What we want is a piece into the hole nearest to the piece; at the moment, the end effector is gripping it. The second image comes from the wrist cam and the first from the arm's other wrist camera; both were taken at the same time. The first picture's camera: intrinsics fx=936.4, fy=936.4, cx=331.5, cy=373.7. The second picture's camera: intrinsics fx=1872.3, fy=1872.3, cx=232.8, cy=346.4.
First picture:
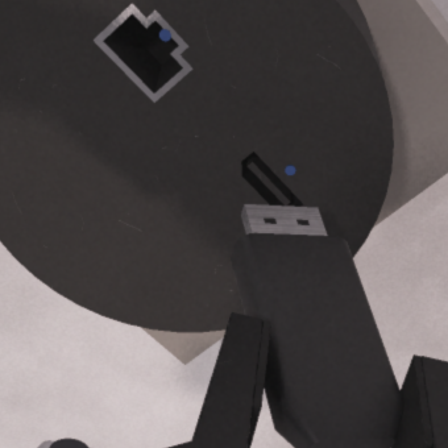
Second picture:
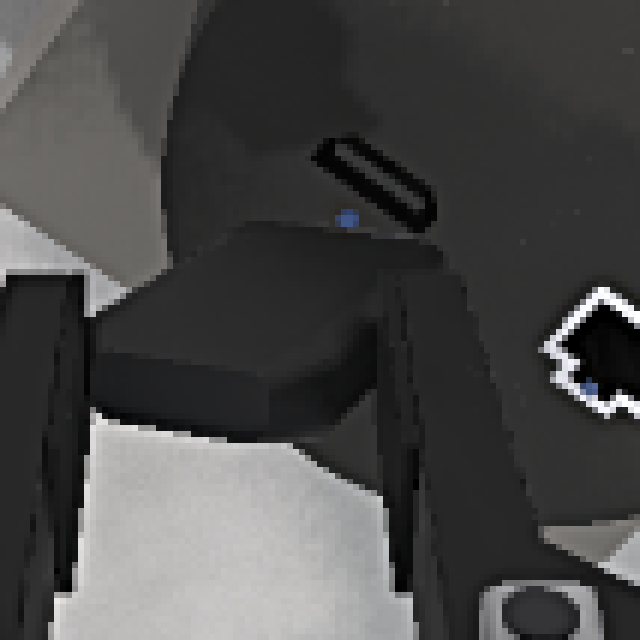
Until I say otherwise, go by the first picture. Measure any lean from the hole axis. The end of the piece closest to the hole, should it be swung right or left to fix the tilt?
It should be swung right.
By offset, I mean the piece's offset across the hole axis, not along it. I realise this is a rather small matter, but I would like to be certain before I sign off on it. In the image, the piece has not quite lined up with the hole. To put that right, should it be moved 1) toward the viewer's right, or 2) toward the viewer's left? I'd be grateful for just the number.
2
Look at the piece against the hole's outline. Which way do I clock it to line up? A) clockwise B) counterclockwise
A
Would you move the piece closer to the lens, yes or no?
No
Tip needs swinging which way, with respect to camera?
Away from the camera.
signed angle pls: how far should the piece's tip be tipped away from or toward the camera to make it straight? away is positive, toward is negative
+17.0°
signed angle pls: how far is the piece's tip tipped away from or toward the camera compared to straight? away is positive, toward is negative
-17.0°
